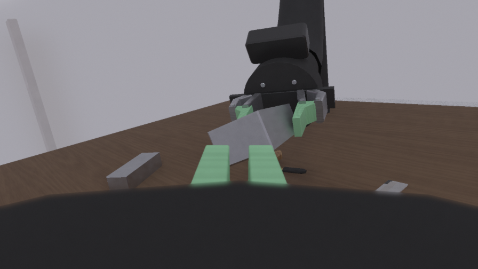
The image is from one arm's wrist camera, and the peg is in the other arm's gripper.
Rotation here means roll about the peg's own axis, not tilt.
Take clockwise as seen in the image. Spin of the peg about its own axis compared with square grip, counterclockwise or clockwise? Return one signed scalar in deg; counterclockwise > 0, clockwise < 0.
19
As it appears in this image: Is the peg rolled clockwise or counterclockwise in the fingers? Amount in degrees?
counterclockwise, 19 degrees
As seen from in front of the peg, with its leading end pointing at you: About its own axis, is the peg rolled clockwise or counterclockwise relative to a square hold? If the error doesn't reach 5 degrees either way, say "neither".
counterclockwise
